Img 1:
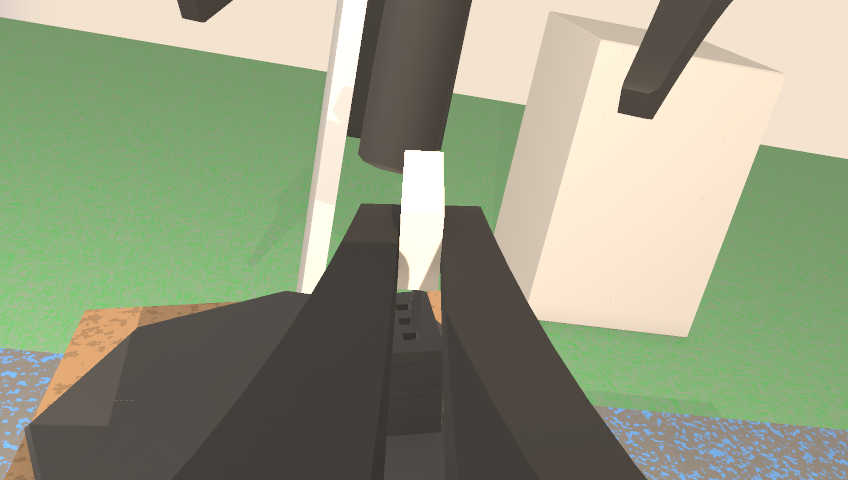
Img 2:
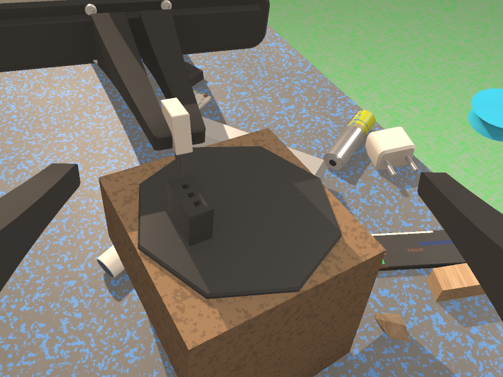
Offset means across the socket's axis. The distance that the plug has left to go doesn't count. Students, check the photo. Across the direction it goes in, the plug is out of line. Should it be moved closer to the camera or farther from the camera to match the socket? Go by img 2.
Closer
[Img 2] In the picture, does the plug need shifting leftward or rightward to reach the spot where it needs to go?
It needs shifting rightward.
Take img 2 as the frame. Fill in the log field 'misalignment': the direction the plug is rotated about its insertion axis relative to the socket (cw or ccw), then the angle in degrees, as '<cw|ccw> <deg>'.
cw 9
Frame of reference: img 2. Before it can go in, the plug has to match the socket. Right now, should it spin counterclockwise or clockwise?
counterclockwise
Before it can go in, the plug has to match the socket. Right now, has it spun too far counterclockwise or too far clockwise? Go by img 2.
clockwise
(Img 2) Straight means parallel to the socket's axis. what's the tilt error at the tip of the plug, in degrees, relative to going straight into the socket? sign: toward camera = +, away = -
+12°
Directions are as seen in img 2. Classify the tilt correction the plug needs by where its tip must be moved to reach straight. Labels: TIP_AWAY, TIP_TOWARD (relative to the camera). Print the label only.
TIP_AWAY
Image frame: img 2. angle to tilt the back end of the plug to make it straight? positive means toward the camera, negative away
+12°
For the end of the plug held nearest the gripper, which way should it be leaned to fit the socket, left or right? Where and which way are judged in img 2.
right
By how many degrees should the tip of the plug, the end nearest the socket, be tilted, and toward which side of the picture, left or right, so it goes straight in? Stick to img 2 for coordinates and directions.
6° to the left
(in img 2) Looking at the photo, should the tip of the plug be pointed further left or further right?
It should be pointed further left.
